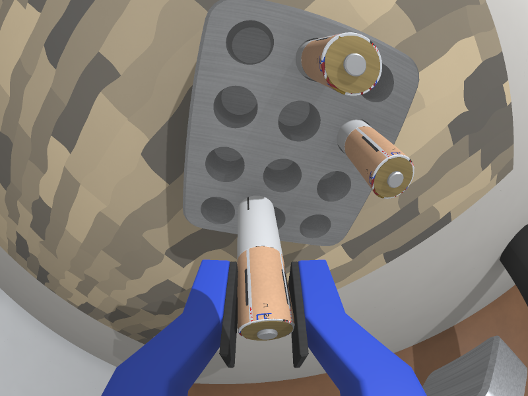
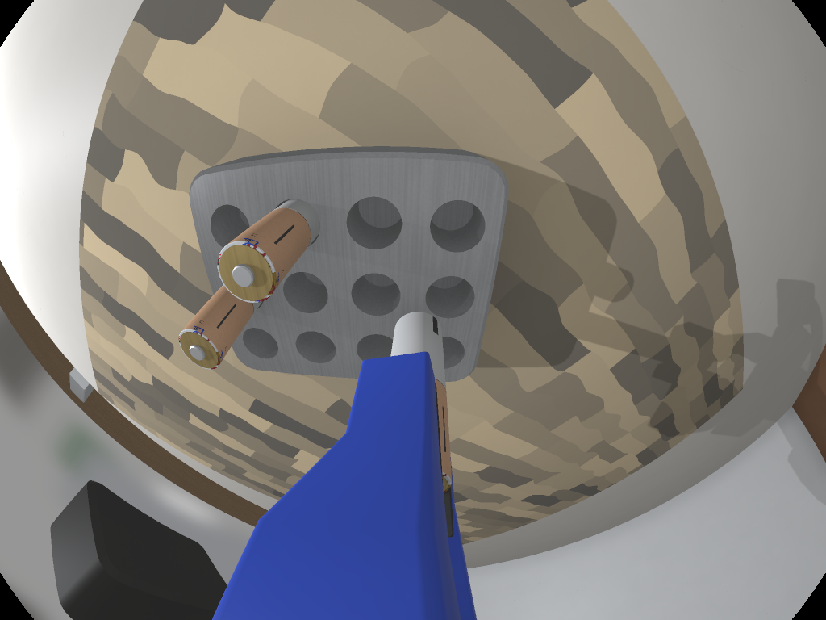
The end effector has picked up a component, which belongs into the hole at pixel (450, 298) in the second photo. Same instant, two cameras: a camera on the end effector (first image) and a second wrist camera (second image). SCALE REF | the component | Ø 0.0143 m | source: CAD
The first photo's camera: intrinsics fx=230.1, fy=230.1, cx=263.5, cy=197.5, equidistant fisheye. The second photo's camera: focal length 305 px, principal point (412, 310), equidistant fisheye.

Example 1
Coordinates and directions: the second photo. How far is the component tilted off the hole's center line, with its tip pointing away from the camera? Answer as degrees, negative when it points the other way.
3

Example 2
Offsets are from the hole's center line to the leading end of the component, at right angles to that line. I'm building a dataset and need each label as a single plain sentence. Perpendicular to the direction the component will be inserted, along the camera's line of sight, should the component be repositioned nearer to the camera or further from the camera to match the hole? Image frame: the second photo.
It should be repositioned nearer to the camera.

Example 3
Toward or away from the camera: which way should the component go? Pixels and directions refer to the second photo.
Toward the camera
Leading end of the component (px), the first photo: (255, 209)
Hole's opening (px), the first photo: (268, 219)
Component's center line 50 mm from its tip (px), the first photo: (267, 331)
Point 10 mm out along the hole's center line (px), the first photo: (269, 235)
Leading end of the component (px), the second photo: (418, 331)
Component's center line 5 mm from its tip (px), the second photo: (417, 341)
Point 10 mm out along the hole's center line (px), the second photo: (453, 316)
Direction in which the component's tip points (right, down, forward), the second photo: [0.03, -0.52, 0.86]
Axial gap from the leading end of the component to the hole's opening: 7 mm
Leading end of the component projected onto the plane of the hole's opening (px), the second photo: (417, 317)
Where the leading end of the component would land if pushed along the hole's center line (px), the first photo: (255, 199)
